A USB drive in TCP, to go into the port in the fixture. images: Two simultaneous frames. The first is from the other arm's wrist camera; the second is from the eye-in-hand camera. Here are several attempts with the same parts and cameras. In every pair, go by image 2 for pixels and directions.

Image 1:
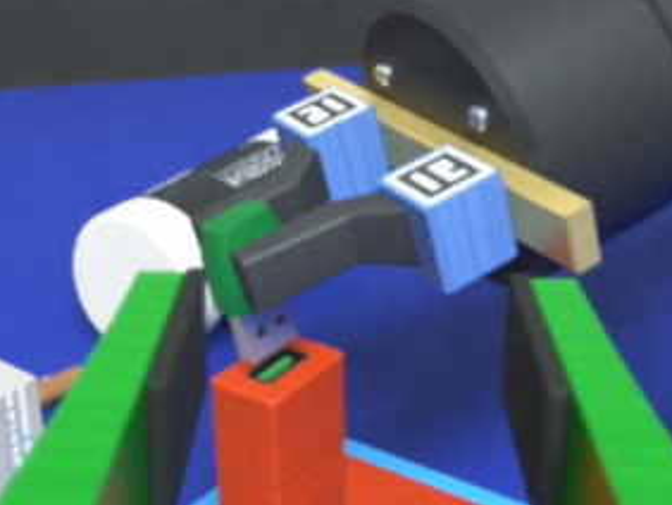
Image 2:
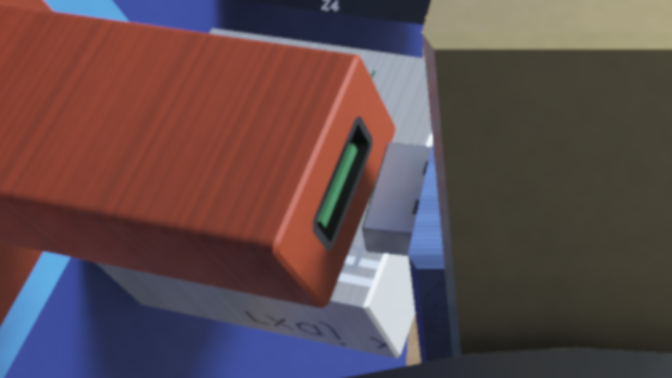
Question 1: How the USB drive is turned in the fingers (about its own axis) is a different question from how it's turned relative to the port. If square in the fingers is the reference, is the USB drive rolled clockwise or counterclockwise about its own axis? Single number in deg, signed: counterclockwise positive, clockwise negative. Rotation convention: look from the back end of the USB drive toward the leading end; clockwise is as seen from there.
14
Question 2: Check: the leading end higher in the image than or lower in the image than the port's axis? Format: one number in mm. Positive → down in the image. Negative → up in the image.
0.8
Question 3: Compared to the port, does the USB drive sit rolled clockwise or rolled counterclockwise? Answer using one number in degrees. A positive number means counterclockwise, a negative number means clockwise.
-12
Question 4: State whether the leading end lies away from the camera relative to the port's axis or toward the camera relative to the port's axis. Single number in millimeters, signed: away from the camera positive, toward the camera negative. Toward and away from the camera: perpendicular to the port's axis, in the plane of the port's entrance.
1.7
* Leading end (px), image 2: [376, 195]

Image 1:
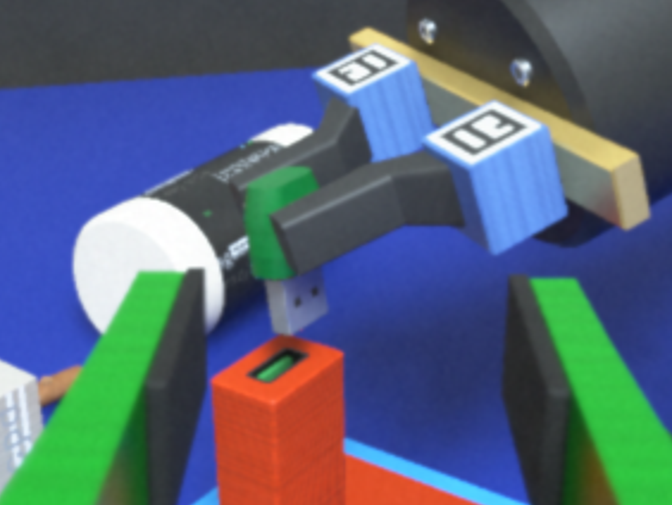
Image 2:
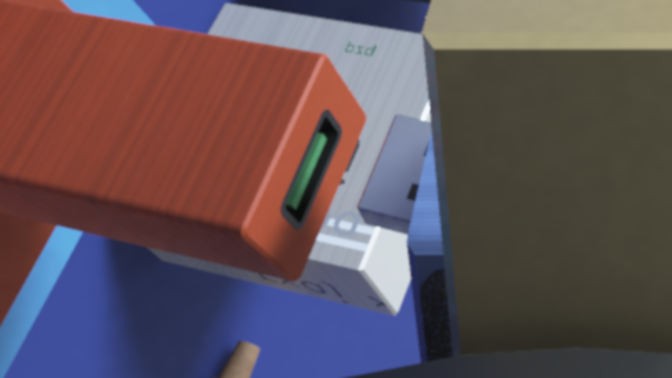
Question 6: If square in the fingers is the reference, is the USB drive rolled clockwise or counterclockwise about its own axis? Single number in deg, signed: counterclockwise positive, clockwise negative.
27
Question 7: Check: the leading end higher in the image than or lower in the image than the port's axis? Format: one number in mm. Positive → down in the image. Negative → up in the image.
-1.7
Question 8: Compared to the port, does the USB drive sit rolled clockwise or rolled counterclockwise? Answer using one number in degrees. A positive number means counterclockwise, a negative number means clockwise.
-2
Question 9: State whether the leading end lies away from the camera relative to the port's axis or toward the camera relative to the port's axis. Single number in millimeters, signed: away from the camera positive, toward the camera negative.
-5.6
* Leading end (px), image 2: [379, 167]
